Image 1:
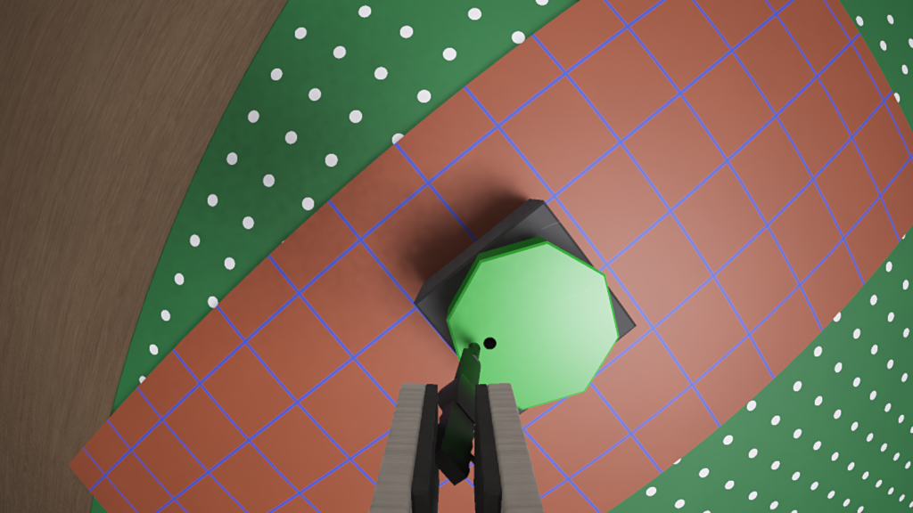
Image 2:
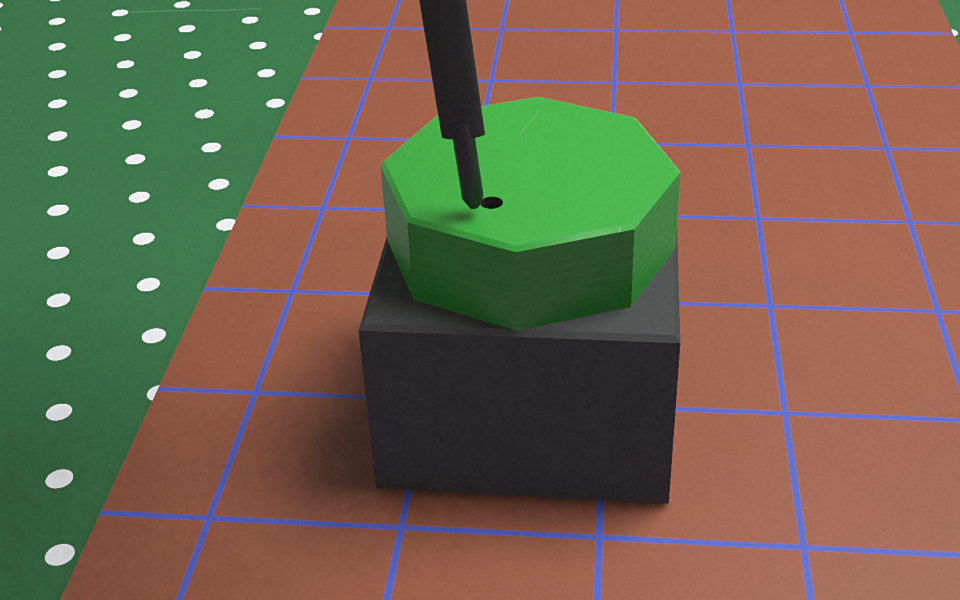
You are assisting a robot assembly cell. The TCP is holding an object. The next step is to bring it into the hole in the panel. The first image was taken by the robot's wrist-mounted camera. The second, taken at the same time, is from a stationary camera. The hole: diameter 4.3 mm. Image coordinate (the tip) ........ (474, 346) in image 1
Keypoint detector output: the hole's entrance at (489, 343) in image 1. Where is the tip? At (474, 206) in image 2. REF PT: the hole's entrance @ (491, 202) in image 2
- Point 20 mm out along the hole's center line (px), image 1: (492, 364)
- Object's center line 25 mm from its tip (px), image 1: (469, 368)
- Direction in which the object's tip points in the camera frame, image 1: [0.09, -0.05, 0.99]
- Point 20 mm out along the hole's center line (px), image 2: (488, 104)
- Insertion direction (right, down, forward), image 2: [0.04, 0.81, 0.58]
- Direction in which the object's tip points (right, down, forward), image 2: [0.13, 0.81, 0.57]
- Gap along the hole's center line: 1.8 mm
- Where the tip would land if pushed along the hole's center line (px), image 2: (474, 214)
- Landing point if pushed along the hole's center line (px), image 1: (474, 345)
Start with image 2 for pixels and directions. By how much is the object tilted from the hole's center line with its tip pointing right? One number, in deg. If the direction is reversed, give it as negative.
5
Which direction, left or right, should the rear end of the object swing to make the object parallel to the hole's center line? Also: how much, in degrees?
5° right
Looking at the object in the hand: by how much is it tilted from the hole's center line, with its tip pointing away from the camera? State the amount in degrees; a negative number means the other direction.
-1
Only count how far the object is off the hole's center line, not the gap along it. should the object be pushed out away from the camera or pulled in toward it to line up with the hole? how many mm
pushed out away from the camera, 3.9 mm
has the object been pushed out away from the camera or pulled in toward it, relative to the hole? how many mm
pulled in toward the camera, 3.9 mm
